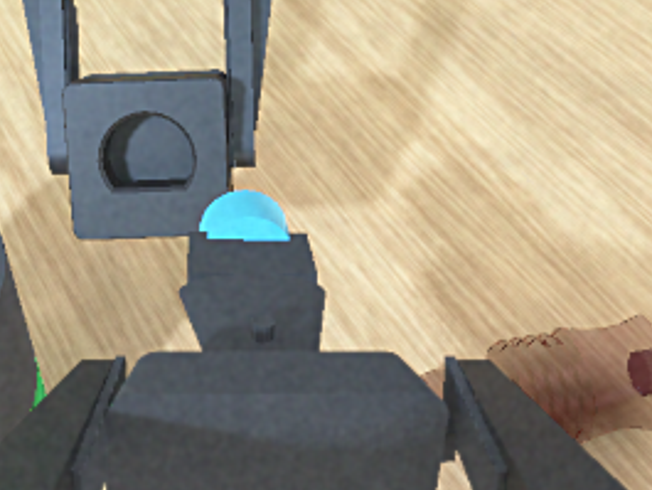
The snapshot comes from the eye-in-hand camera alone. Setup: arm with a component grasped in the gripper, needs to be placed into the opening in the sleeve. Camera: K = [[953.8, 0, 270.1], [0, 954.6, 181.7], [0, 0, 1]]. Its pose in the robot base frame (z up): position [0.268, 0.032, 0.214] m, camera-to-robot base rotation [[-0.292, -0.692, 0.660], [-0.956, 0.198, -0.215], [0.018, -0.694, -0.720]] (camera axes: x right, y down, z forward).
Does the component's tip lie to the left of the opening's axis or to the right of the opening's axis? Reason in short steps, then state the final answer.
Tip at (243, 227), opening at (147, 160)
Gap along the axis ≈ 18.4 mm
Pushed straight in, it lands at (245, 206)
Its miss has a component of 97.4 px to the right
Scale that way ≈ 4.79 px/mm
Offset = 97.4 / 4.79 = 20.3 mm
=> right

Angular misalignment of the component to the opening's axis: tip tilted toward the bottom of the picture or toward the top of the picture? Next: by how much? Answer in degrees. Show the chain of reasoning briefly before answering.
Tip at (243, 227)
50 mm back along its center line: (265, 382)
If it were straight, that would be at (235, 312)
The difference has a component of 73.3 px toward the bottom of the picture
At about 6.72 px/mm, that's 73.3 / 6.72 = 10.9 mm
Its rear end leans asin(10.9 / 50) = 13° that way, so its tip points toward the top of the picture
=> up, 13°

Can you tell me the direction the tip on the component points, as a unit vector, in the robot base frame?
[0.90, -0.19, -0.38]

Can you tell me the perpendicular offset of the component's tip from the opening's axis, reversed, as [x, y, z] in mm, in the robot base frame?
[11.3, 17.9, 7.8]

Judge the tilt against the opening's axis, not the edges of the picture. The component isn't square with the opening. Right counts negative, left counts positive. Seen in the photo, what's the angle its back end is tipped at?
-5°

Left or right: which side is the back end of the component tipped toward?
Right

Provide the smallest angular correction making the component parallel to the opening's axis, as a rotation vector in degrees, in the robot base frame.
[1, 13, -4]

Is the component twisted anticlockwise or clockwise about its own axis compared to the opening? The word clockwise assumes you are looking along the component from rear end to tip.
clockwise

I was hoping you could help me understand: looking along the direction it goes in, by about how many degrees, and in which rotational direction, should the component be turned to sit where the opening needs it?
5° counterclockwise

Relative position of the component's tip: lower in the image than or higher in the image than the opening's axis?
lower

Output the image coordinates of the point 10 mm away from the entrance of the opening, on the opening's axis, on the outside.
(141, 169)

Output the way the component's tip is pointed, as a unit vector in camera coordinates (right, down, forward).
[-0.09, -0.40, 0.91]
